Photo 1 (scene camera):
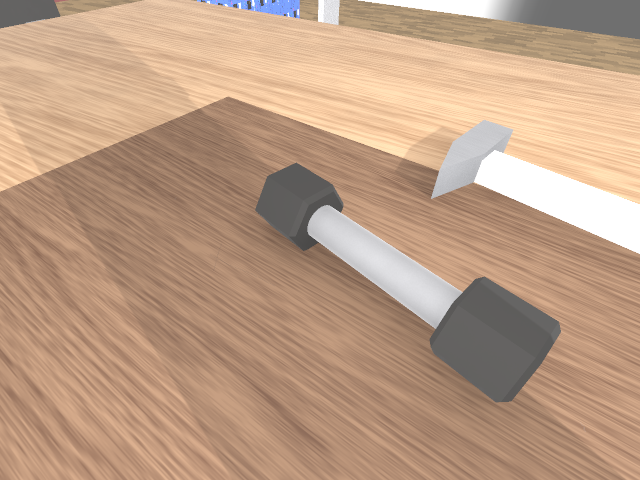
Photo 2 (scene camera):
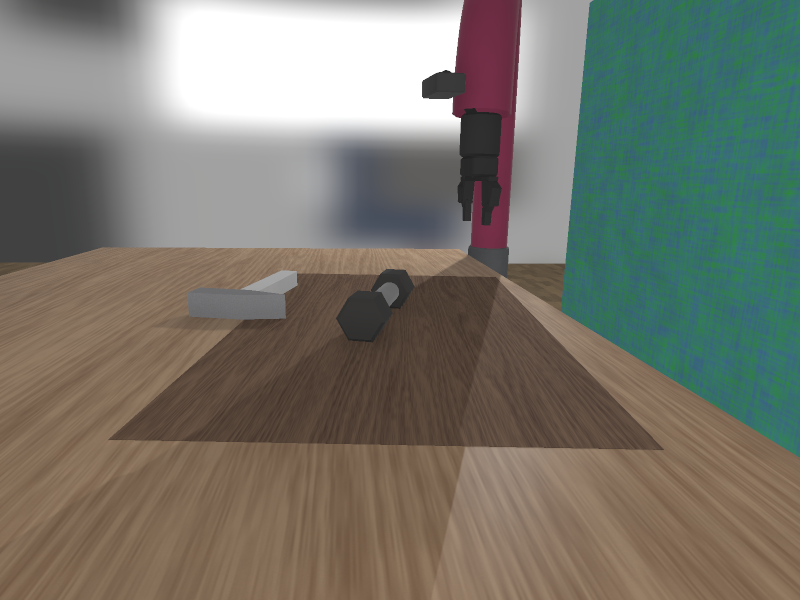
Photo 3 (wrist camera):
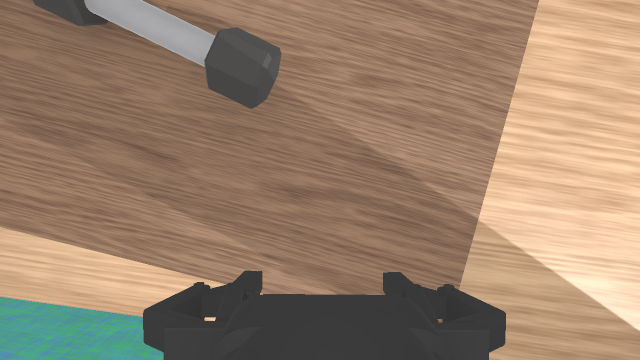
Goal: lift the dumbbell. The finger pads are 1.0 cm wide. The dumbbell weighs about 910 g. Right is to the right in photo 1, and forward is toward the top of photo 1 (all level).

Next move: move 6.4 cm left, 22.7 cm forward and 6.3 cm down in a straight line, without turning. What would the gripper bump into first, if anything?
The dumbbell
